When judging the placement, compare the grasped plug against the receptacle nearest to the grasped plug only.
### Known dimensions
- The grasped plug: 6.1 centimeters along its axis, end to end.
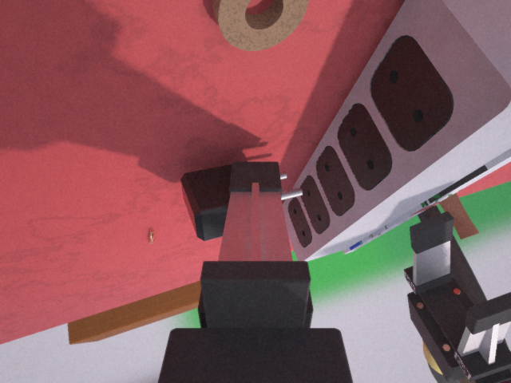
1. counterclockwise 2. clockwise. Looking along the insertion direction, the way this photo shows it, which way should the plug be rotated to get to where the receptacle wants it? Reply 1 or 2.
2
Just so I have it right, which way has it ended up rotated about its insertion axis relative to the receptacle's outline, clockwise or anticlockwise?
Anticlockwise
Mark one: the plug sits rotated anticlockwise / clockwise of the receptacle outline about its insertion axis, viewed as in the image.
anticlockwise
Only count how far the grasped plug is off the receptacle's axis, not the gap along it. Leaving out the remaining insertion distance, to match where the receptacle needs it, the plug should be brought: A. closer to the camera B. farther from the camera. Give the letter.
A
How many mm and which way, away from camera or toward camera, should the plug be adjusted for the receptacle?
3.5 mm toward the camera.
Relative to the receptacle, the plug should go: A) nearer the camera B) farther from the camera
A
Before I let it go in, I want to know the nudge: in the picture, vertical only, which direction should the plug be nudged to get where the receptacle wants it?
Down
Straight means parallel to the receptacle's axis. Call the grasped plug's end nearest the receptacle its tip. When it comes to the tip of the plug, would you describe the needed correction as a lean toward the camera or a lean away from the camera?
Toward
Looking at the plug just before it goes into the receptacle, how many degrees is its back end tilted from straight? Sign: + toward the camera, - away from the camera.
+3°
